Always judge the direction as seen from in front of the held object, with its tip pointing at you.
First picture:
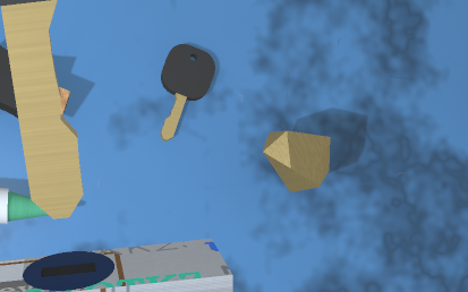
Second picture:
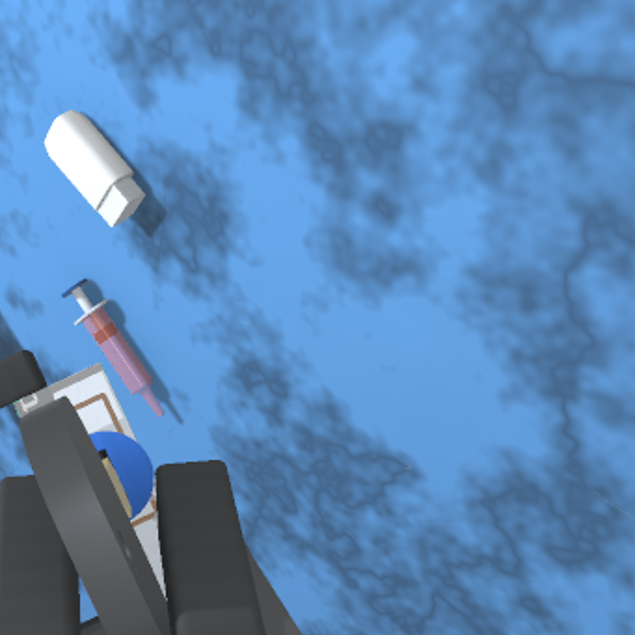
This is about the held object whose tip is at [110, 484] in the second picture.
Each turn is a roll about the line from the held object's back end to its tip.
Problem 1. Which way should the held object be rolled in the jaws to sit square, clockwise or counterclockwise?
Counterclockwise
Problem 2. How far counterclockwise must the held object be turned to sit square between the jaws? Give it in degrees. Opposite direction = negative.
+20
